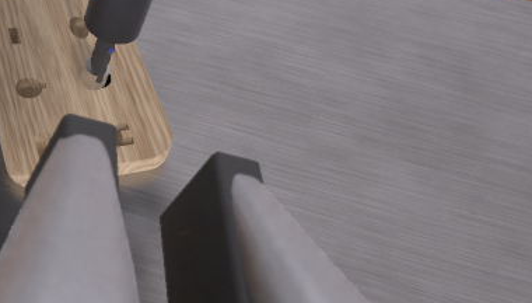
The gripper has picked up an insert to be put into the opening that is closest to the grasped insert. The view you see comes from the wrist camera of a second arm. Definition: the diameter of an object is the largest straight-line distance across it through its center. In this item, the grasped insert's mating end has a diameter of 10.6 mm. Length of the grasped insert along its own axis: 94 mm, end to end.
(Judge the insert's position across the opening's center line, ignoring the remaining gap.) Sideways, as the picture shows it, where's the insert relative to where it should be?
Too far left

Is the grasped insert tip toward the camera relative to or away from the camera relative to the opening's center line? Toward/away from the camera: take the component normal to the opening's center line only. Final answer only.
toward

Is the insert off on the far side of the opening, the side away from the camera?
No

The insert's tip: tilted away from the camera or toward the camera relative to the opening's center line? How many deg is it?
1° toward

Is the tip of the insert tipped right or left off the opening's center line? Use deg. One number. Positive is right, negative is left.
-8
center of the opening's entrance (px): (97, 78)
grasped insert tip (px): (92, 81)
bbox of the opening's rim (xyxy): [83, 67, 111, 88]
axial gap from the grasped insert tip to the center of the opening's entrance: 1 mm
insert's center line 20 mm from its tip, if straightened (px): (96, 46)
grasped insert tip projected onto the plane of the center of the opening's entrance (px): (92, 82)
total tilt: 8°
